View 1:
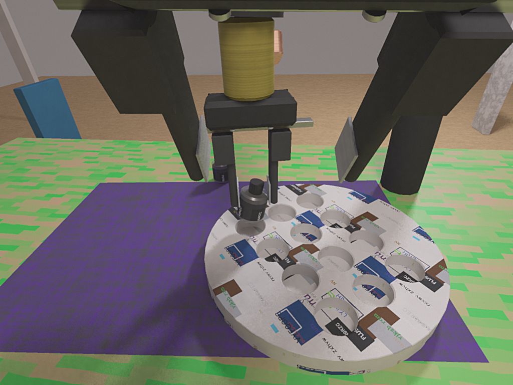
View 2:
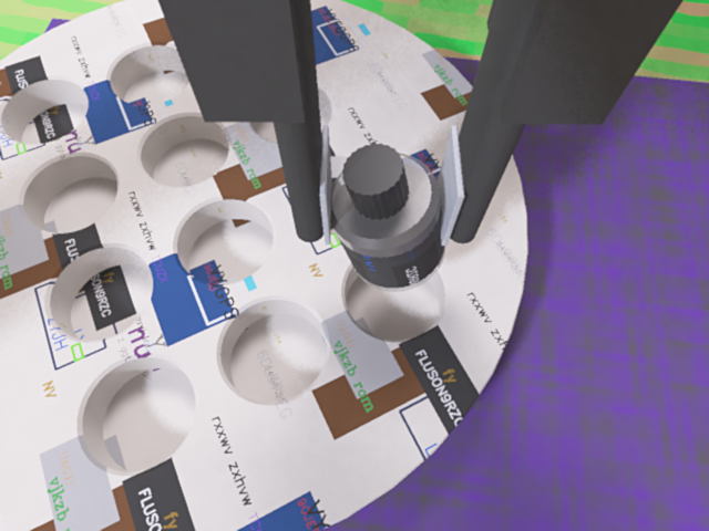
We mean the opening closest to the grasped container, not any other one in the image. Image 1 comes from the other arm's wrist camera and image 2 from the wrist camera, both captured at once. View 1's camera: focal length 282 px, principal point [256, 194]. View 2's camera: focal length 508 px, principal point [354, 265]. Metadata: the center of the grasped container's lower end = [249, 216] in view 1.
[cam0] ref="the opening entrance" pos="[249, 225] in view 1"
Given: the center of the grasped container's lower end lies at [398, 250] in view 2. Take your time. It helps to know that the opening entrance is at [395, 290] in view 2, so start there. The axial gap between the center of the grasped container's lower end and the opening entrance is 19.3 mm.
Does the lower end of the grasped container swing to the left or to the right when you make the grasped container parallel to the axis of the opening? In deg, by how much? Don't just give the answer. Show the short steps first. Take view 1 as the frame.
Lower end at [249, 216]
30 mm back along its center line: [254, 194]
If it were straight, that would be at [248, 194]
The difference has a component of 6.0 px to the right
At about 0.92 px/mm, that's 6.0 / 0.92 = 6.5 mm
Its rear end leans asin(6.5 / 30) = 13° that way, so its lower end points to the left
=> 13° right
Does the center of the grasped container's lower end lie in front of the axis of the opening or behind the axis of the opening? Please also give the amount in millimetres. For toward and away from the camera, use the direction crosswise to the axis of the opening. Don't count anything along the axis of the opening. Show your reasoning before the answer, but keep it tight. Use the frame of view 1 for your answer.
View 1: lower end at [249, 216], opening at [249, 225]
View 2: lower end at [398, 250], opening at [395, 290]
Let g be the gap along the axis, d the offset away from view 1's camera, and s the offset to the right in view 1
s ≈ 0.5 mm
In view 1 it looks 10.9 mm out along the axis: 0.77 g + 0.64 d = 10.9
In view 2 it looks 13.1 mm out along the axis: 0.39 g - 0.91 d - 0.16 s = 13.1
Solving: g = 19.3 mm, d = -6.2 mm
=> 6.2 mm in front
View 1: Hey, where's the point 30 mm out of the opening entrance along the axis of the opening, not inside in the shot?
[248, 205]
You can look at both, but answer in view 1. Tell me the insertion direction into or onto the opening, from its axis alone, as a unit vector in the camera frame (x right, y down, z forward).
[0.03, 0.83, 0.55]
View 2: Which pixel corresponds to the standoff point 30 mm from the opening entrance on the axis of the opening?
[402, 252]
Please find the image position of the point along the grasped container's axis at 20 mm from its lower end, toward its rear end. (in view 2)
[388, 219]
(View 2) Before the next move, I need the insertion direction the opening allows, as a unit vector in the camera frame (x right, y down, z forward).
[0.00, 0.43, 0.90]
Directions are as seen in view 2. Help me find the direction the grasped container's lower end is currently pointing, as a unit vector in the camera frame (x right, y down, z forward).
[0.22, 0.42, 0.88]
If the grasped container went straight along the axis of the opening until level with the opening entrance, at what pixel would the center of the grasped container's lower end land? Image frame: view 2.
[393, 274]
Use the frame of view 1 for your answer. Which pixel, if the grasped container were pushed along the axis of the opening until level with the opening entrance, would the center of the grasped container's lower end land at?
[250, 229]
